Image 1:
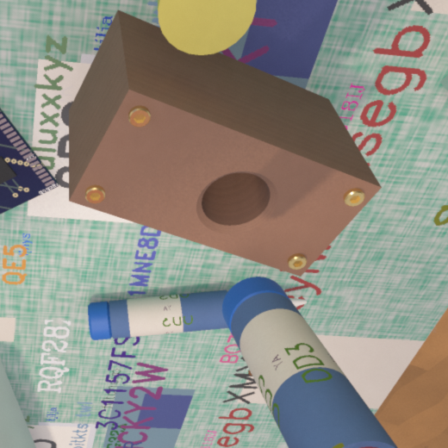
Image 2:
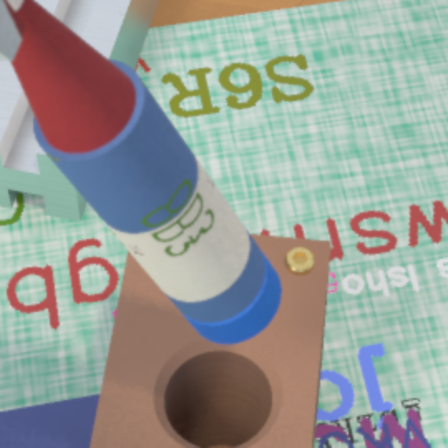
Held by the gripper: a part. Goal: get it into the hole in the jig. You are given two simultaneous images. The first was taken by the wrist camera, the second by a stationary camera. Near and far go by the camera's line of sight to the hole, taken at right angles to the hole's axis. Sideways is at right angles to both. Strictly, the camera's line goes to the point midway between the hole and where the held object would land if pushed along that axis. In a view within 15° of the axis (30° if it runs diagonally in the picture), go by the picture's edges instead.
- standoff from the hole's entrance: 34.6 mm
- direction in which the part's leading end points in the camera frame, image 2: [0.29, 0.56, 0.78]
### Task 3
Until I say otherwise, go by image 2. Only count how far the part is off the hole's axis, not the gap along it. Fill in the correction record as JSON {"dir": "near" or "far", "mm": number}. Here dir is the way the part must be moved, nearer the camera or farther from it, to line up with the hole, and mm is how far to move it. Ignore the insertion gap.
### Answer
{"dir": "far", "mm": 1.7}
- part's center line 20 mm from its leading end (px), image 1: [280, 349]
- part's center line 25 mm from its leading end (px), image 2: [180, 227]
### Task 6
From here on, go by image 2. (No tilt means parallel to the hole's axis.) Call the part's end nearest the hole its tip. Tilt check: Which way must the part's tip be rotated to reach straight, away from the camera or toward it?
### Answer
The tip must be rotated 3° toward the camera.
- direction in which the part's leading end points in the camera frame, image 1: [-0.07, -0.35, 0.94]
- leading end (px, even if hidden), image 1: [252, 303]
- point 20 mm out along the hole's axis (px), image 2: [216, 338]
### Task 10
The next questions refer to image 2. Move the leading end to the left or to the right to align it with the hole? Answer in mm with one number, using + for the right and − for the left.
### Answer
-3.5
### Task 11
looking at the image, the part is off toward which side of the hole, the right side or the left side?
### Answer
the right side
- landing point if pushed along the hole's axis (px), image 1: [226, 211]
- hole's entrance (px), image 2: [218, 394]
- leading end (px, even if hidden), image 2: [236, 301]
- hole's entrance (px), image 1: [237, 203]
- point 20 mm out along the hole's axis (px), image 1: [252, 253]
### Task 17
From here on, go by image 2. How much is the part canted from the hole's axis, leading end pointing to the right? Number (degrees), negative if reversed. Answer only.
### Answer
19
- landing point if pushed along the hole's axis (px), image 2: [238, 402]
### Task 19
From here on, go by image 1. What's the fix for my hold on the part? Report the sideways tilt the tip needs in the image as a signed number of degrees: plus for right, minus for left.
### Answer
9°
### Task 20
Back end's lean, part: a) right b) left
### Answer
a
